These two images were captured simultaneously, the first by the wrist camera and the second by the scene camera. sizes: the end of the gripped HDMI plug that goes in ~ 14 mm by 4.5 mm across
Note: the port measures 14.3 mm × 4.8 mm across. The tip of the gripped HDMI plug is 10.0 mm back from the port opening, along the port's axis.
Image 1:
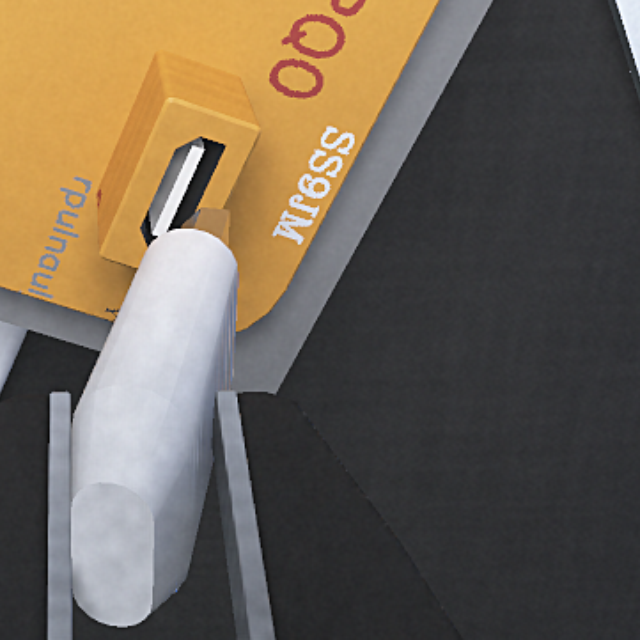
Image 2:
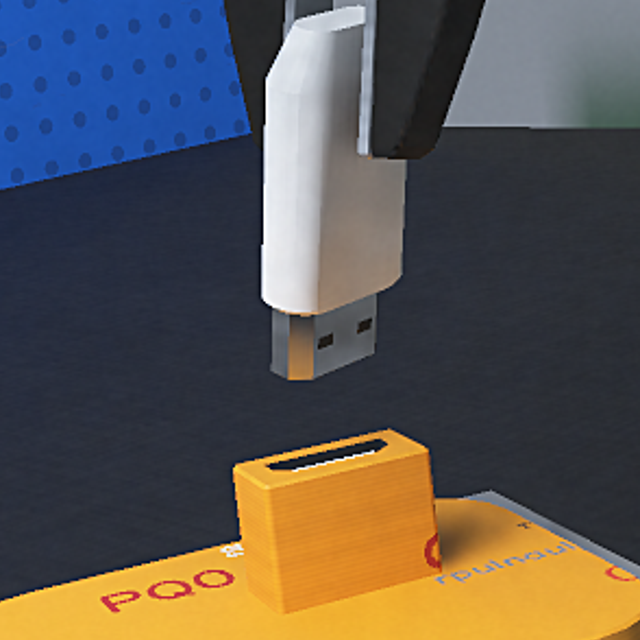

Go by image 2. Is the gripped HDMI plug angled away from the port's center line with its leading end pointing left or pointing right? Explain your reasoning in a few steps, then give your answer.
Leading end at (330, 361)
30 mm back along its center line: (338, 110)
If it were straight, that would be at (299, 98)
The difference has a component of 36.2 px right
At about 9.11 px/mm, that's 36.2 / 9.11 = 4.0 mm
Its tail end leans asin(4.0 / 30) = 8° that way, so its leading end points left
So: Left
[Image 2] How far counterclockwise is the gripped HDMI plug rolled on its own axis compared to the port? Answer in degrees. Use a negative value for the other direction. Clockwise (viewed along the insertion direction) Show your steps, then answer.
Across its leading end, its midline runs from (316, 354) to (344, 367)
Matched to the port, that would run from (322, 352) to (338, 369)
So it's rolled about 21° counterclockwise
So: 21
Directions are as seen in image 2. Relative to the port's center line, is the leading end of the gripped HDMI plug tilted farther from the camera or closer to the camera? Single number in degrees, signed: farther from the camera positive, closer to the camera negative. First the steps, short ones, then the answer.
If it were straight, the gripped HDMI plug would be seen about 77° from end-on
It's seen about 64° from end-on
Its tail end leans 77 - 64 = 13° closer to the camera, so its leading end points farther from the camera
So: 13
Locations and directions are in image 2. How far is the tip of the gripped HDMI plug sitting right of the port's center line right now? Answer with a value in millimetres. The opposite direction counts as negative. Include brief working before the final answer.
Leading end at (330, 361), port at (330, 456)
Gap along the axis ≈ 10.0 mm
Pushed straight in, it lands at (340, 446)
Its miss has a component of 10.9 px right
Scale that way ≈ 8.82 px/mm
Offset = 10.9 / 8.82 = 1.2 mm
So: 1.2
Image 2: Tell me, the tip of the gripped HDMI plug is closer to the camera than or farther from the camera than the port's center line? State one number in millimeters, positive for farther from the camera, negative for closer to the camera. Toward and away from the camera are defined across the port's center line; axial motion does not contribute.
3.4
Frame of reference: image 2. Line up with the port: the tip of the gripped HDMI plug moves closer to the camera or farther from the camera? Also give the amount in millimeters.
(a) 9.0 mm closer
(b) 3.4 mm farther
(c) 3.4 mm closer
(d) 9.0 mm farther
c
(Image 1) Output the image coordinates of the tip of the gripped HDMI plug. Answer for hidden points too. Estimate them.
(203, 271)
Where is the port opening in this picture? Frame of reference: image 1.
(178, 196)
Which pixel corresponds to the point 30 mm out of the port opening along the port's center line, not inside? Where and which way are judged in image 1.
(212, 367)
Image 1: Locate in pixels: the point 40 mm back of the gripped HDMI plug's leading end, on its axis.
(113, 552)
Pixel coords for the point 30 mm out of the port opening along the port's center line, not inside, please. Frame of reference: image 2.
(299, 193)
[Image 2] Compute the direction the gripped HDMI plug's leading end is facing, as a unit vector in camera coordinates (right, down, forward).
[-0.03, 0.93, 0.35]
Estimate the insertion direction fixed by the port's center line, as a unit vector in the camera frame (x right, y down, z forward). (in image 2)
[0.11, 0.98, 0.14]
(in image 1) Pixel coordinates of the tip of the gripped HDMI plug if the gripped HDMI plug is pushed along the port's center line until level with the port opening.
(193, 222)
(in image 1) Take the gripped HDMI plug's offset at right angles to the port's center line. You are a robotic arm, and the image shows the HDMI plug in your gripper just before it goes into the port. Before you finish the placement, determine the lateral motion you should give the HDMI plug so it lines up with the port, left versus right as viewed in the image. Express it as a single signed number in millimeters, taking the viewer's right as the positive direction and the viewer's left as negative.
-1.0 mm
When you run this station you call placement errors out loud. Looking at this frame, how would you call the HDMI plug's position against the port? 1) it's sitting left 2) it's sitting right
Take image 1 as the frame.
2
